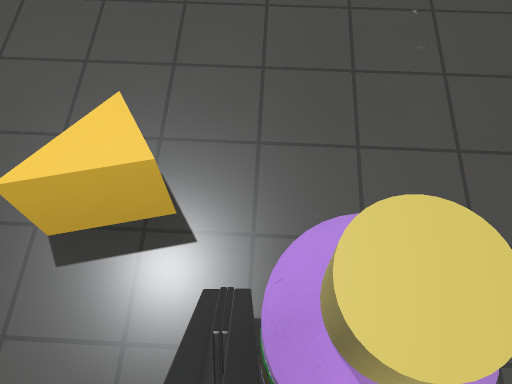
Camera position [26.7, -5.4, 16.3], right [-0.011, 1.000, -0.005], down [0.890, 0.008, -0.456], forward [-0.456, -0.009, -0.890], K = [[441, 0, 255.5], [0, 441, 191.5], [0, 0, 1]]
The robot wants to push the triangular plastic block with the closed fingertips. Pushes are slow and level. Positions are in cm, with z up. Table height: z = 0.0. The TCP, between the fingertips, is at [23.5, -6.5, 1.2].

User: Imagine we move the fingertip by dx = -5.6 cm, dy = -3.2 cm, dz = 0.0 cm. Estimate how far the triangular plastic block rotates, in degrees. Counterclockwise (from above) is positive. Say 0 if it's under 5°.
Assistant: 47

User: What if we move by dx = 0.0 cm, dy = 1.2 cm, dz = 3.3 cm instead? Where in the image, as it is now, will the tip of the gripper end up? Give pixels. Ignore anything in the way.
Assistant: [265, 284]

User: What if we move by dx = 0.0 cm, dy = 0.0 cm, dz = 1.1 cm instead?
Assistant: [225, 302]
